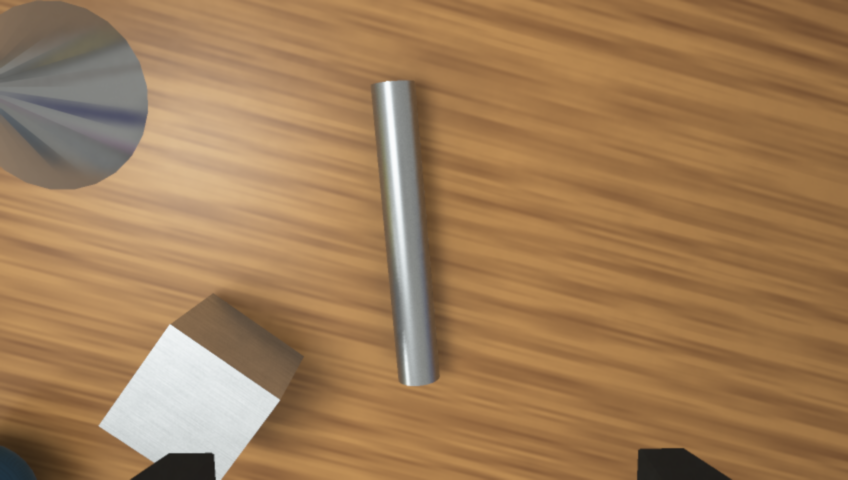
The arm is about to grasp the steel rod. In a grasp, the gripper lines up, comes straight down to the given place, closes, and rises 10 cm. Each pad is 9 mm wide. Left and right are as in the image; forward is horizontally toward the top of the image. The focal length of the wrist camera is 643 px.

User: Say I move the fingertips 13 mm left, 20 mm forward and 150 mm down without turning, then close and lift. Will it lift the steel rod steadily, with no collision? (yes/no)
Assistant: no

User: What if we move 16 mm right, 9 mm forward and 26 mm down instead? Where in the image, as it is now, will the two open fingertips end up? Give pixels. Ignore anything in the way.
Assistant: (329, 370) and (674, 366)

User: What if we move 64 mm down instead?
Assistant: (291, 351) and (559, 349)

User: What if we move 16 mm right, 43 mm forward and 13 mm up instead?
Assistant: (284, 231) and (799, 226)
